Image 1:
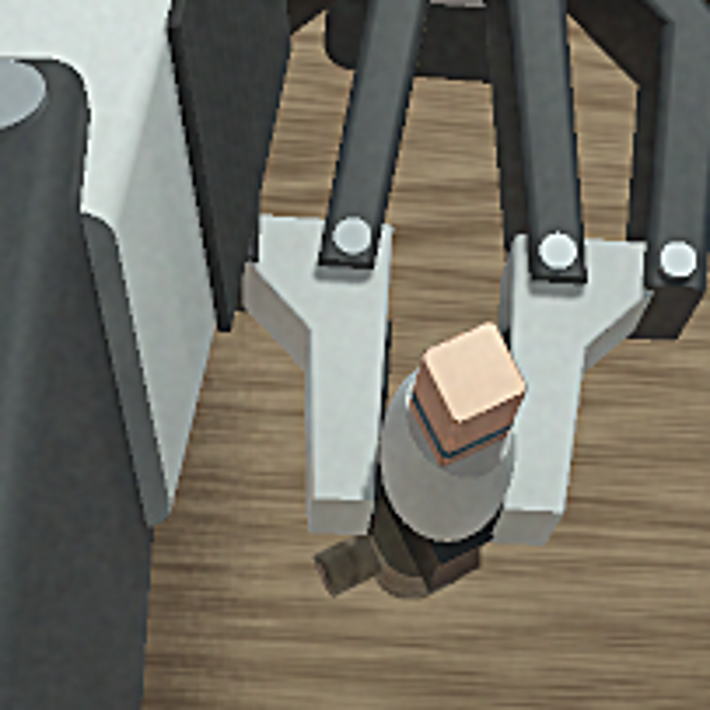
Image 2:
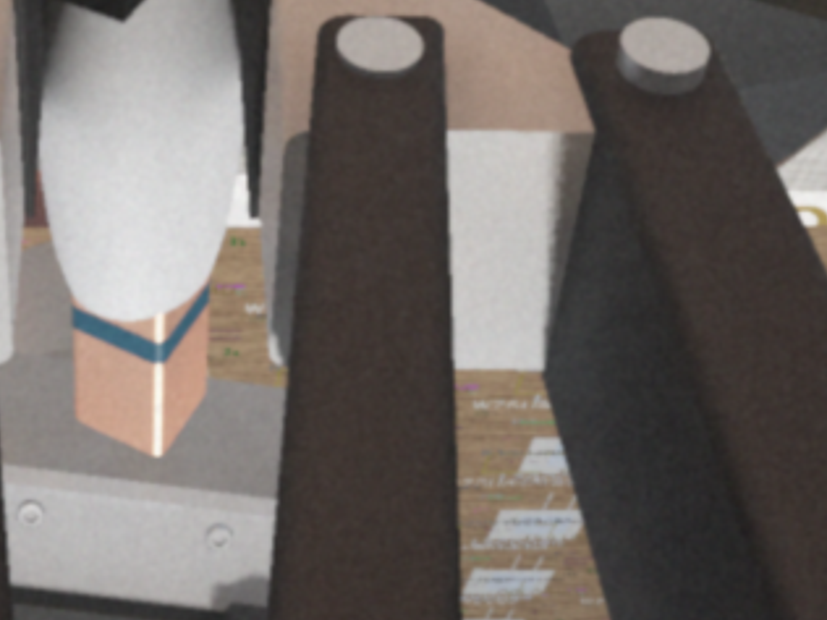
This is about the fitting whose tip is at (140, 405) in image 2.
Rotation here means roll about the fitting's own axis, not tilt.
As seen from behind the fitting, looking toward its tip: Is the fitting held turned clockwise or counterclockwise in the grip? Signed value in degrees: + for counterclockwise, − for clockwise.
-29
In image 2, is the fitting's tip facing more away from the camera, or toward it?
Away
